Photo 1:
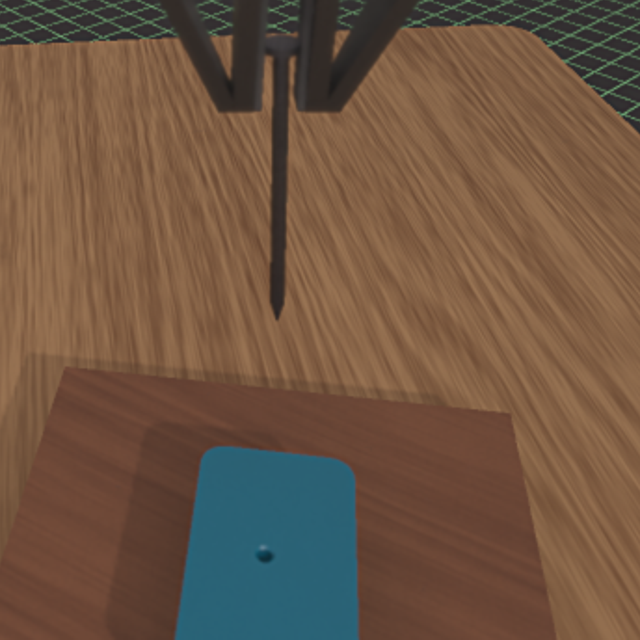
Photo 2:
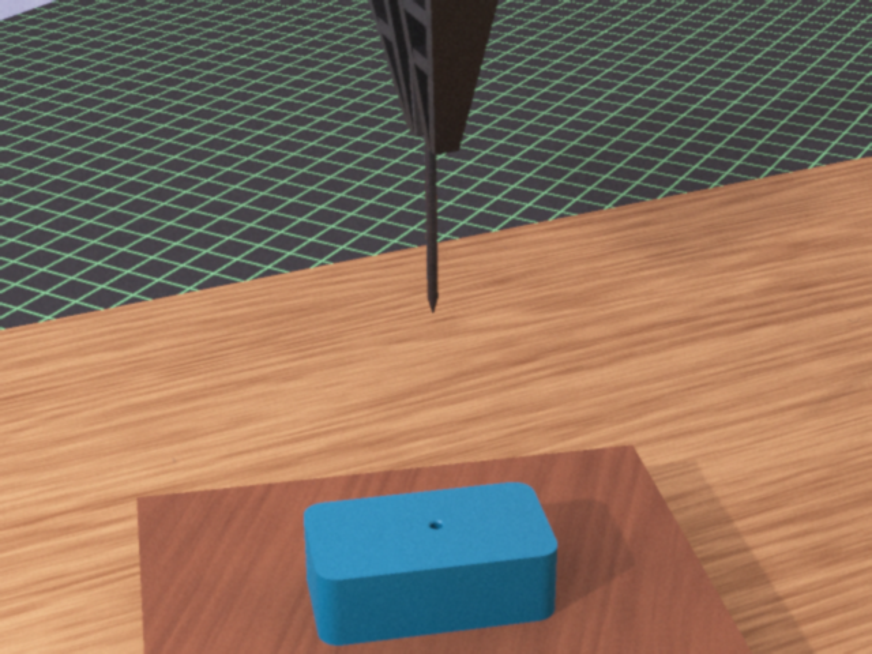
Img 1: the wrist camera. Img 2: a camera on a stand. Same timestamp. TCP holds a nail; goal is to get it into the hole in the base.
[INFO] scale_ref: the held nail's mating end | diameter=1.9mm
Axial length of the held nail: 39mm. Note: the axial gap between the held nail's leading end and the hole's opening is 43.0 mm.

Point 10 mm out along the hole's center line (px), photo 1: (268, 504)
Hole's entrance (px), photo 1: (264, 554)
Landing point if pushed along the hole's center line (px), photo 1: (261, 555)
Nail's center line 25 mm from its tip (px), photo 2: (430, 174)
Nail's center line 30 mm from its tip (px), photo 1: (280, 112)
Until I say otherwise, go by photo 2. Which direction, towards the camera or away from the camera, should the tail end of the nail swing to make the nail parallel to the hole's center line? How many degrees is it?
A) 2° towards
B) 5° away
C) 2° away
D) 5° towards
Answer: A
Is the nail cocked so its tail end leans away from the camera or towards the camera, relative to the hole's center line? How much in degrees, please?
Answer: Away, 2°
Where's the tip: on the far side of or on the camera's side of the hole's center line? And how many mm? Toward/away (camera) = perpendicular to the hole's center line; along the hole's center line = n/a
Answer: Far side, 0.4 mm
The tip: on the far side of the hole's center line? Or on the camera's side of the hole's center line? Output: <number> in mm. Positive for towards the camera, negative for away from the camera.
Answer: -0.4
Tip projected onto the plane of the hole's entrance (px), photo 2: (434, 523)
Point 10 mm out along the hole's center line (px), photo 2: (436, 478)
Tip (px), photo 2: (433, 313)
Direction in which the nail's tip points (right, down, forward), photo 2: [0.01, 0.90, 0.43]
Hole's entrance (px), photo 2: (436, 524)
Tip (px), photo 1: (277, 320)
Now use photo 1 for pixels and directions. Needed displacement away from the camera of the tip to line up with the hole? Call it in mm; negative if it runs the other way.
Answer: 0.3
